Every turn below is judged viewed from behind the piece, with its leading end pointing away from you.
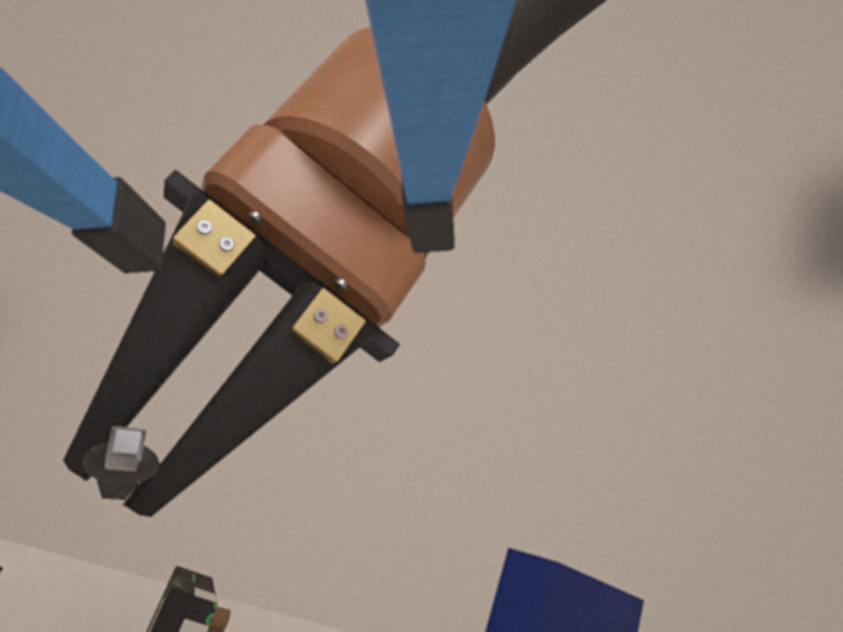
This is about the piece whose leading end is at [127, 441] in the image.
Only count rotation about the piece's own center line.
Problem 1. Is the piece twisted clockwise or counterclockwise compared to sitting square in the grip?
Clockwise
